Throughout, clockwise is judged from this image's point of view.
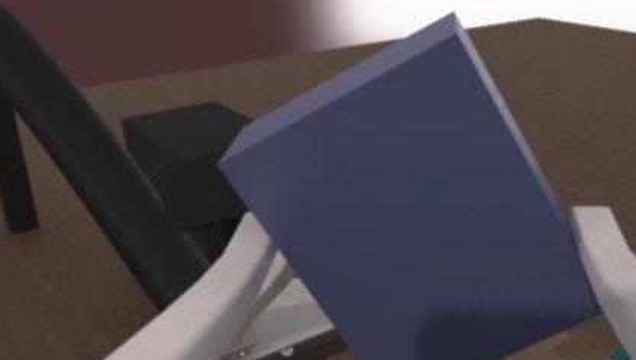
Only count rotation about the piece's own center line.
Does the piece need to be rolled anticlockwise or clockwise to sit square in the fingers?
clockwise
